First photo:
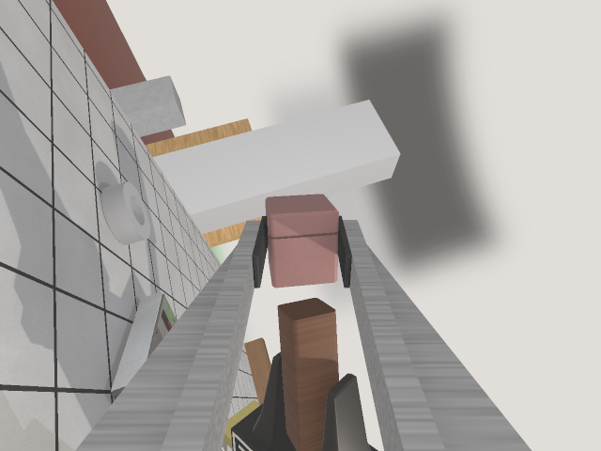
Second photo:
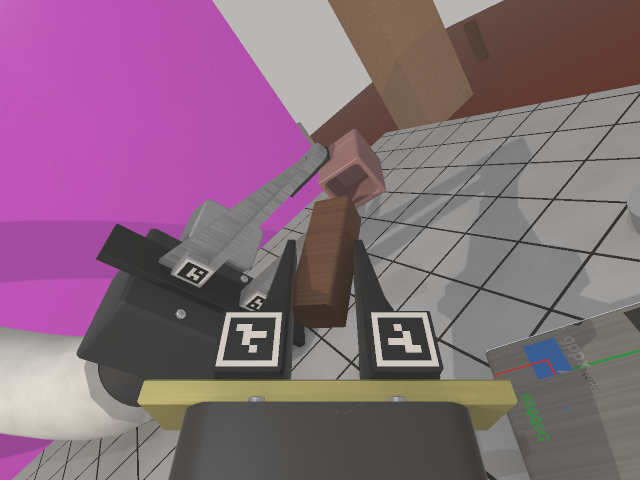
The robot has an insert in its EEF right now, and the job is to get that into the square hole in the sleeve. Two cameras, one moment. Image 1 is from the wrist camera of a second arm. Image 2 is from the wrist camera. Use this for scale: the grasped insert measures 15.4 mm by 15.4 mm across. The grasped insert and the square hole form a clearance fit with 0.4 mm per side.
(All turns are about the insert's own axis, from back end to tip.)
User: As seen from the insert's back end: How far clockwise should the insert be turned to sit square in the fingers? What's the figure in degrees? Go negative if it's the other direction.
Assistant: 24.6

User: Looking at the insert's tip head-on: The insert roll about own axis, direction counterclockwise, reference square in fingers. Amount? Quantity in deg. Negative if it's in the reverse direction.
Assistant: -24.6

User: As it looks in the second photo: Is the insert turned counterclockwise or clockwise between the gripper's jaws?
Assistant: counterclockwise

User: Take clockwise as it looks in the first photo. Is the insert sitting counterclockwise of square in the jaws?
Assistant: no
